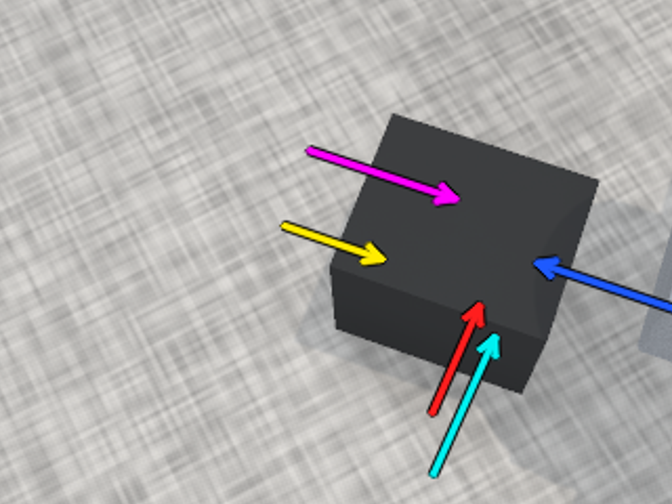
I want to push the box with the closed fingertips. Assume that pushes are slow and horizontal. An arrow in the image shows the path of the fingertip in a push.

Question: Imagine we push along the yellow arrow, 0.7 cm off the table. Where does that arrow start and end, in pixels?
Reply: From [284, 225] to [382, 259]

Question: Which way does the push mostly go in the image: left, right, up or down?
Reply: right

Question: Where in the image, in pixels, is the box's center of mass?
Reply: [459, 259]

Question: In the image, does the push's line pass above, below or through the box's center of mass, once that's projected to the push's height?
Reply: Through it

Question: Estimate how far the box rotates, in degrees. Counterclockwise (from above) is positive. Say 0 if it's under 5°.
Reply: 0
